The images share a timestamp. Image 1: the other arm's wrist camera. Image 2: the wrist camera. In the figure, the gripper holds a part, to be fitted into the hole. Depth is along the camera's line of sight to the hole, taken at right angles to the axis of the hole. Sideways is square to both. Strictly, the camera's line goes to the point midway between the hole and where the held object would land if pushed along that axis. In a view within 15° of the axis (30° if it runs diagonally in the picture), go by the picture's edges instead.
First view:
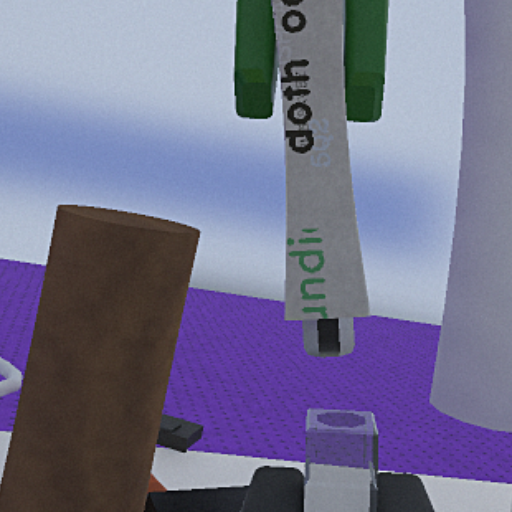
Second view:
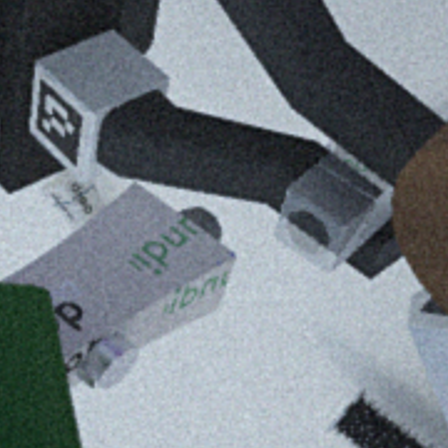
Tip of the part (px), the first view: (329, 351)
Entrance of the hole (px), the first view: (341, 419)
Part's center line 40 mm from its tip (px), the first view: (309, 43)
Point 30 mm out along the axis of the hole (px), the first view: (347, 201)
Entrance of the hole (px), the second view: (307, 232)
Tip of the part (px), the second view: (204, 227)
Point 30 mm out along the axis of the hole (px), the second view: (153, 360)
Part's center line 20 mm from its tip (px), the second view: (94, 298)
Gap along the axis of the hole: 11.0 mm
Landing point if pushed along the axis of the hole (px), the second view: (257, 186)
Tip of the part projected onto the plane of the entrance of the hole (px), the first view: (327, 440)
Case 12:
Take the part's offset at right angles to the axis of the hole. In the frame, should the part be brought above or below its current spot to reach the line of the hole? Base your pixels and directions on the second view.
Below
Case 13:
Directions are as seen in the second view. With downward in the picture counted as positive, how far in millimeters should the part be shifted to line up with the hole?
+9.0 mm
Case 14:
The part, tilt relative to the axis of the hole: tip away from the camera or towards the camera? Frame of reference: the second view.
Away
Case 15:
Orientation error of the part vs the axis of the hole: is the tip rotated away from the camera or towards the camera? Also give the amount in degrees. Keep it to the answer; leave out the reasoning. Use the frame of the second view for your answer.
Away, 5°
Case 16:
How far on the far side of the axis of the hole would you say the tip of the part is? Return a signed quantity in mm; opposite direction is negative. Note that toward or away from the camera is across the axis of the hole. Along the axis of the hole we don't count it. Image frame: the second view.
1.7
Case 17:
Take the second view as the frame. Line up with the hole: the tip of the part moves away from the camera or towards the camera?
Towards
